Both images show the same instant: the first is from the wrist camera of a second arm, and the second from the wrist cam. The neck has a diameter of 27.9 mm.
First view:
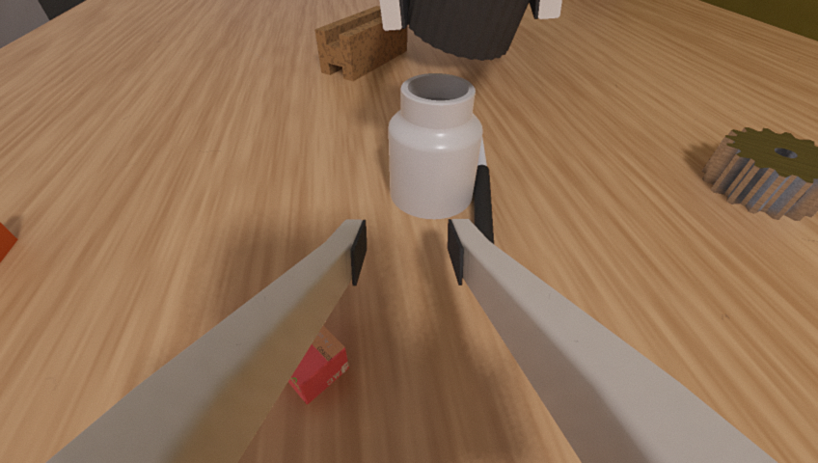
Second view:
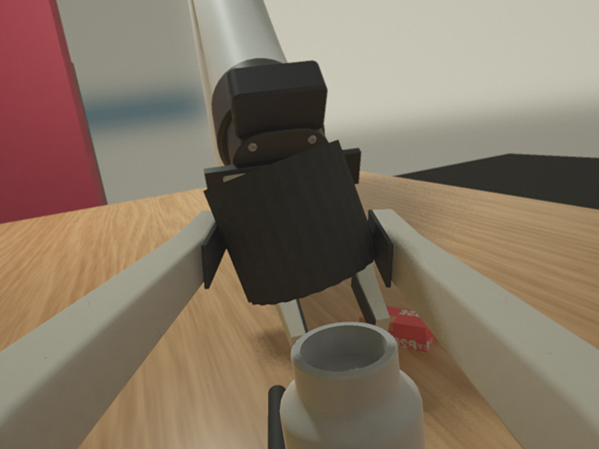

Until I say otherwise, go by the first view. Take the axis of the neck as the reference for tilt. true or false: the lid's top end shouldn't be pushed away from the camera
false
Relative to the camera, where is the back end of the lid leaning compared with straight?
Toward the camera
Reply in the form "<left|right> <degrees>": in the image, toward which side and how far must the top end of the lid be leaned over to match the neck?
left 13
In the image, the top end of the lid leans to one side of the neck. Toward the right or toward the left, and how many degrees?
Toward the right, 13°
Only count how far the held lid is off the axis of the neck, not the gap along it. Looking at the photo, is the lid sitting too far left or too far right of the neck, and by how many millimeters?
Too far right, 5.4 mm
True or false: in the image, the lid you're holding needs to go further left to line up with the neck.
True
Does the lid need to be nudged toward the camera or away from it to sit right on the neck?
Away from it
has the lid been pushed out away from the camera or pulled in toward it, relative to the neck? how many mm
pulled in toward the camera, 2.8 mm
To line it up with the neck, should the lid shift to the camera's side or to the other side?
the other side
